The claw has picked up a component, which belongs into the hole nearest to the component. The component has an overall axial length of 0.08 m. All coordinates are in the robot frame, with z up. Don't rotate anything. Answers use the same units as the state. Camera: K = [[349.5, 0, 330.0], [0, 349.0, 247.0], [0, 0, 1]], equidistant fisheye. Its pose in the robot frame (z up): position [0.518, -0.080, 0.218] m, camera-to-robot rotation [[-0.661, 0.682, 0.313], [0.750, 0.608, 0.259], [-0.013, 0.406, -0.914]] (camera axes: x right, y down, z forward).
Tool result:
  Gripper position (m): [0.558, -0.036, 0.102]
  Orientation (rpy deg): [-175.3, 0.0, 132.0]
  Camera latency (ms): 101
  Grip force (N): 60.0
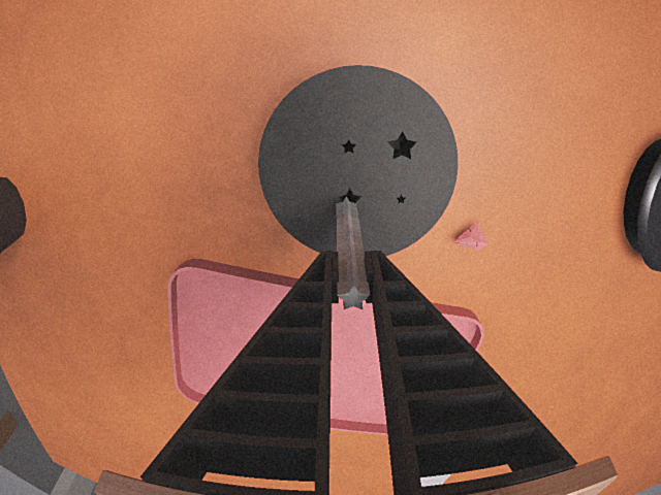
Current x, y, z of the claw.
[0.558, -0.036, 0.102]
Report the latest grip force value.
60.0 N
